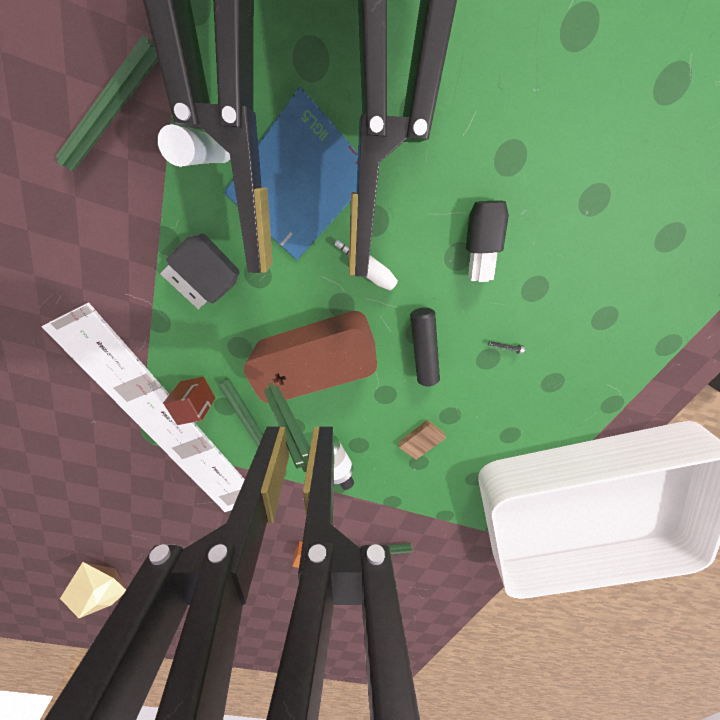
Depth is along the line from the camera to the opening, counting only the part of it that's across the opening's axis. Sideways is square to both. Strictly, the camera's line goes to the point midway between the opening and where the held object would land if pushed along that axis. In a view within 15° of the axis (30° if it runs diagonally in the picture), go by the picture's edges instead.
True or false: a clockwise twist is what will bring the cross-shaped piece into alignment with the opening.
False
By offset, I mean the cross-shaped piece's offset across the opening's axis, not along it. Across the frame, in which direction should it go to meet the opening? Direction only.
right
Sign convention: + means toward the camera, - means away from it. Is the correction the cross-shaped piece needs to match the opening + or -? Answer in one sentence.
The correction is -.
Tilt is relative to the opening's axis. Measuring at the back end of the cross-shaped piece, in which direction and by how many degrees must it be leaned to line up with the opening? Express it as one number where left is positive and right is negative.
+18°
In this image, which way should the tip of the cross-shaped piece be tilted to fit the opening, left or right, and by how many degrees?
Right, 18 degrees
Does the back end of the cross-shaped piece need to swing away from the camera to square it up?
Yes
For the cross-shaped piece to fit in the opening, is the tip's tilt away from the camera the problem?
Yes
